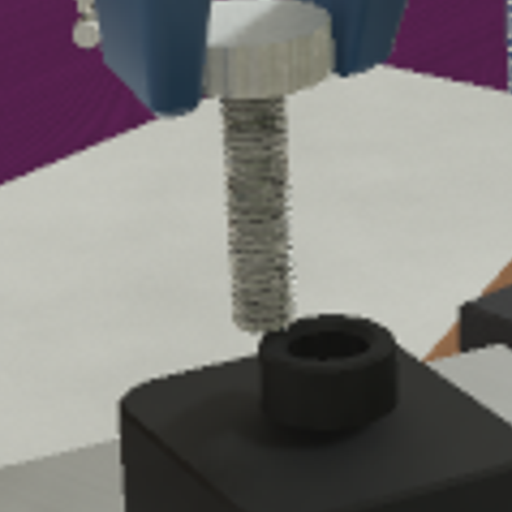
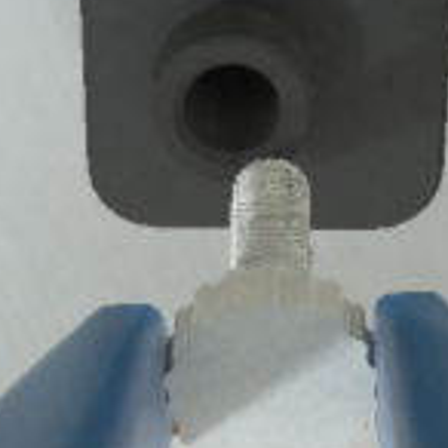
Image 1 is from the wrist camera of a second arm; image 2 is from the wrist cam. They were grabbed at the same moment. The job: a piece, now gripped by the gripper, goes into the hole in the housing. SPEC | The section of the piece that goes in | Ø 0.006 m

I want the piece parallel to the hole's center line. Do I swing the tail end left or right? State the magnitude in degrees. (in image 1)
0 deg
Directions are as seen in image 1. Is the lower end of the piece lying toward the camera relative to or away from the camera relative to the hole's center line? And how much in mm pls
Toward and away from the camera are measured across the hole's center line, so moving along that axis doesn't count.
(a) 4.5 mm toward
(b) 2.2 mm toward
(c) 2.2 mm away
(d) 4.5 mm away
d
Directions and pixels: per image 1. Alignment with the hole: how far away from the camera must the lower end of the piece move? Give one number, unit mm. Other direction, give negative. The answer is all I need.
-4.5
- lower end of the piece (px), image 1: (264, 321)
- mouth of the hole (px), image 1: (326, 339)
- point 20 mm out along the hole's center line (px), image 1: (317, 129)
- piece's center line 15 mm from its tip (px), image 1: (256, 166)
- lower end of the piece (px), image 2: (270, 191)
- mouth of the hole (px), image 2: (232, 113)
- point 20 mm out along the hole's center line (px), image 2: (228, 243)
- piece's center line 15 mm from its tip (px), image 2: (271, 289)
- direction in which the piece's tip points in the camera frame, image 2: [0.00, -0.58, 0.82]
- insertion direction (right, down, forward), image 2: [0.00, -0.58, 0.82]
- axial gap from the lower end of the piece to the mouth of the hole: 0.1 mm
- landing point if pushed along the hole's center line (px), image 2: (270, 190)
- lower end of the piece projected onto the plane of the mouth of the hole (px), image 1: (264, 322)
